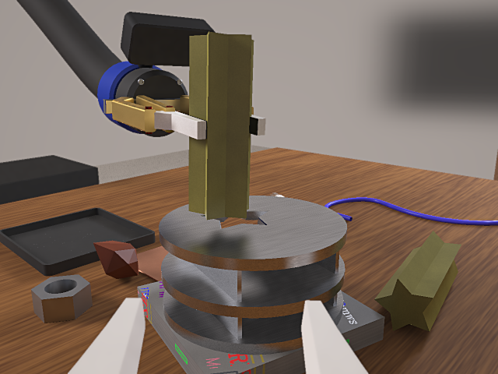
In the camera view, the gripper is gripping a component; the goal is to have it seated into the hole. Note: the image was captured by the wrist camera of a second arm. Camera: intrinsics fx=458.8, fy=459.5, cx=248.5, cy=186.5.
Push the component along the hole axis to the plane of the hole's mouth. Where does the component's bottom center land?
(221, 228)

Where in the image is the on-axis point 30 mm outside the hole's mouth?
(237, 177)

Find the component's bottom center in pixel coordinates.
(221, 212)

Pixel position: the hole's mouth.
(237, 216)

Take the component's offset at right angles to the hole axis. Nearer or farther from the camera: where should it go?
farther

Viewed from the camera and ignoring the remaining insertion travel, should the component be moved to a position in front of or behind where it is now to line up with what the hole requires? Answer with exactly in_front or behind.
behind

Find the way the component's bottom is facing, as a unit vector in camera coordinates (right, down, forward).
[-0.03, 0.98, 0.19]

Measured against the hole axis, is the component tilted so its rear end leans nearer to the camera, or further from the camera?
Further

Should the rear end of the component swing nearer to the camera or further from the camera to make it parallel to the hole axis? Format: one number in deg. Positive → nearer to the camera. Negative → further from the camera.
4

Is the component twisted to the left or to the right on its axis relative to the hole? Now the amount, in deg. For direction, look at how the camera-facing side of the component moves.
2° right

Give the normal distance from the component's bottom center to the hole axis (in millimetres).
26.7
